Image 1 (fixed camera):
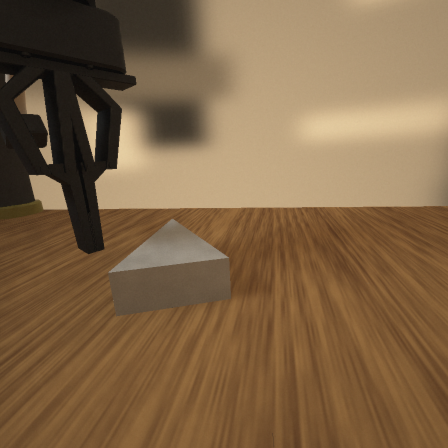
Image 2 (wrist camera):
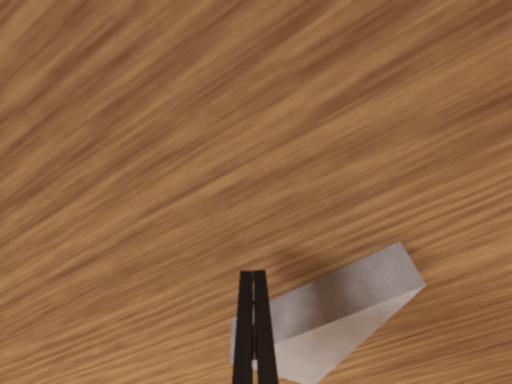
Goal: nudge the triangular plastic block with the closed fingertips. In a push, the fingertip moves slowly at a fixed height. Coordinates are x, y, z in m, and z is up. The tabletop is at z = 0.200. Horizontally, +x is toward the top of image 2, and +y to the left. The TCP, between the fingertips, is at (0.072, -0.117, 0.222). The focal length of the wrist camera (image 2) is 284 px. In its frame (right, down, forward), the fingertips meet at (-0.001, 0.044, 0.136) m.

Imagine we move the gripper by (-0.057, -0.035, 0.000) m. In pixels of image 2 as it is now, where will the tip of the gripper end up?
(312, 342)

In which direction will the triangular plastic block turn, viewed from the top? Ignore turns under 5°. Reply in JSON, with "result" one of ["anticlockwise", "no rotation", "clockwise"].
{"result": "no rotation"}

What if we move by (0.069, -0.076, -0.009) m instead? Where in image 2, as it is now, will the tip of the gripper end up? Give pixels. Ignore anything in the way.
(458, 143)
